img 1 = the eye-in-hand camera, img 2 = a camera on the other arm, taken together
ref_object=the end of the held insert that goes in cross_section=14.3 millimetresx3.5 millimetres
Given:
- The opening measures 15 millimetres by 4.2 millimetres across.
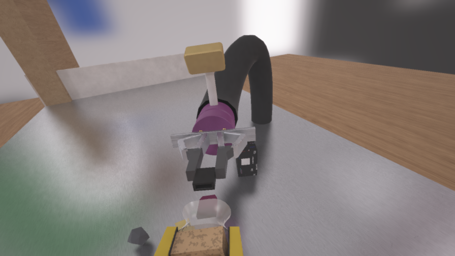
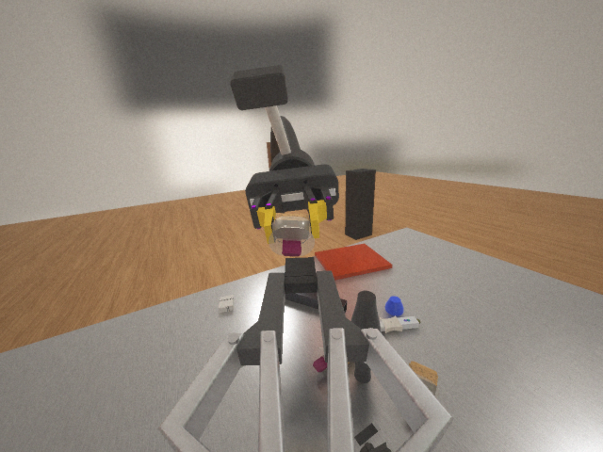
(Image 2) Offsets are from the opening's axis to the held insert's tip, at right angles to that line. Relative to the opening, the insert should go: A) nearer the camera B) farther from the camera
A
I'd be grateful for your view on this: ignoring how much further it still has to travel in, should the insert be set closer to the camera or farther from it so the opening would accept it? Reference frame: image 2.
closer
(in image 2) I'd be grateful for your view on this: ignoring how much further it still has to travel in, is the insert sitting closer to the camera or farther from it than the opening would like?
farther
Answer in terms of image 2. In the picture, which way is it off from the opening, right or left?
left
